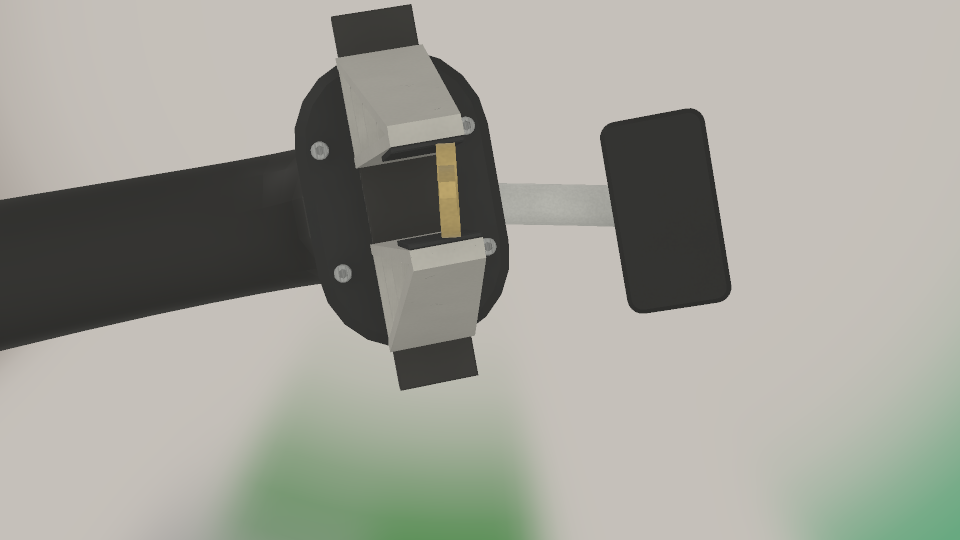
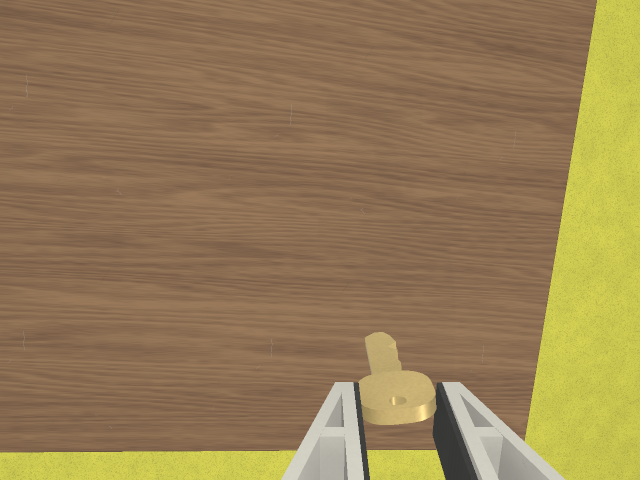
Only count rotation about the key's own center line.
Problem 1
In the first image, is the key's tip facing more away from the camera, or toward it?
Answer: toward
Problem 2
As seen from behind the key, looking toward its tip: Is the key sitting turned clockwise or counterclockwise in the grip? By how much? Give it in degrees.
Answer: 7° counterclockwise
